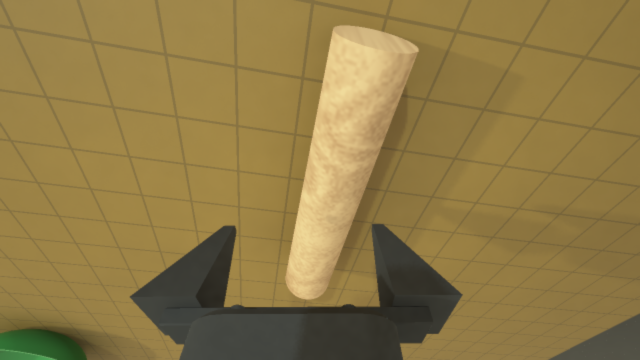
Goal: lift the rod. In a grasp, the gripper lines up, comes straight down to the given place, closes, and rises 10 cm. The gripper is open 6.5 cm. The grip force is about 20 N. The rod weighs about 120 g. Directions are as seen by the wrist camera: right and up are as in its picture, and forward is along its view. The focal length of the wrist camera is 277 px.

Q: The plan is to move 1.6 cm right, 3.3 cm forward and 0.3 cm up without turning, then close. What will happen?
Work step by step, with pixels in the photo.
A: Open fingertips: (278, 213) and (387, 212)
Their height above the table: 3.1 cm
Way in: clear.
The fingers overlap it by 0.5 cm from their tips.
They meet a corner or a slope.
That's too steep for friction to hold.
Answer: It slips out of the fingers as they lift.

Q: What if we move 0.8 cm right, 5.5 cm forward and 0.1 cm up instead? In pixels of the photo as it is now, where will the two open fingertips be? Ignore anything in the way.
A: (271, 212) and (368, 211)

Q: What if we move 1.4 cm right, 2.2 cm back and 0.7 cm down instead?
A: (253, 255) and (417, 253)

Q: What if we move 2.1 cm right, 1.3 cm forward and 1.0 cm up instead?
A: (282, 204) and (406, 202)

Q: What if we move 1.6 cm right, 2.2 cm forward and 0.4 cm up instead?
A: (277, 214) and (393, 213)
